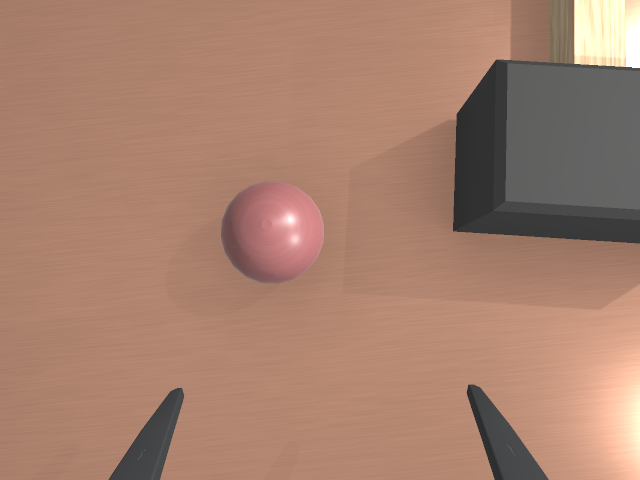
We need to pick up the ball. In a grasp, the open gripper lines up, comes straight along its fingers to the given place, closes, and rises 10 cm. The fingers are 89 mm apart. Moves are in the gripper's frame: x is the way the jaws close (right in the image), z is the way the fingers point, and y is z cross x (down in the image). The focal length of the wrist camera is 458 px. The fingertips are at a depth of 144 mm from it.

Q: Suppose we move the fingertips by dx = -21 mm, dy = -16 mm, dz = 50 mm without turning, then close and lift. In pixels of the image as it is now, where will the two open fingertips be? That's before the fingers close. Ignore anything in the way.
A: (152, 259) and (382, 256)

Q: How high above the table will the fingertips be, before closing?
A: 33 mm

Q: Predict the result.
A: It slips out as the fingers close.

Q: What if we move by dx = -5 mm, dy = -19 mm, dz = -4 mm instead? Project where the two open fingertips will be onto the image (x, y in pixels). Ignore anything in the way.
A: (148, 360) and (462, 356)

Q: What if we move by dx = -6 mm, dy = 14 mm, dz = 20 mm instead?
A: (187, 372) and (431, 369)
